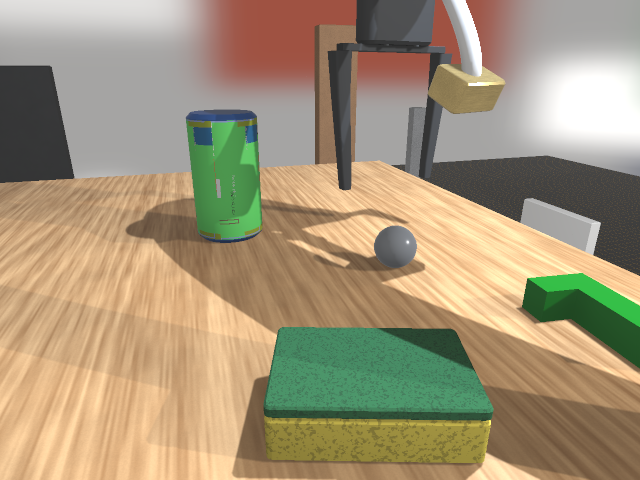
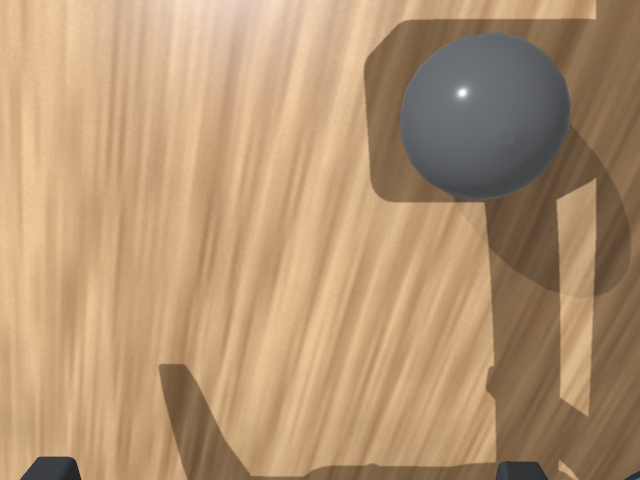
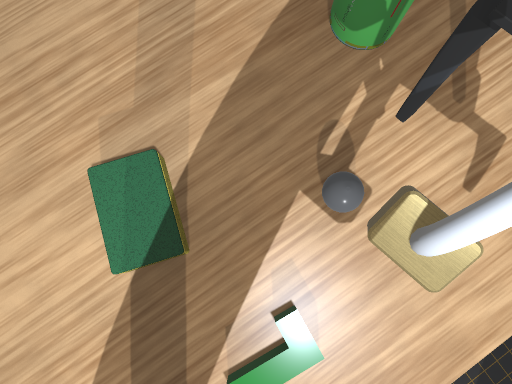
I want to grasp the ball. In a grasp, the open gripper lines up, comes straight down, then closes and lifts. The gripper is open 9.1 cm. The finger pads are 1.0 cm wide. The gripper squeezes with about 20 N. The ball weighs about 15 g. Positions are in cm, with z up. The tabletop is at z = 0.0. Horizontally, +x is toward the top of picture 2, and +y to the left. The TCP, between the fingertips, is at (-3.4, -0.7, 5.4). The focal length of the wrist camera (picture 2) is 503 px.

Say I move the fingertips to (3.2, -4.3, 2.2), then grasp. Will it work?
Yes.
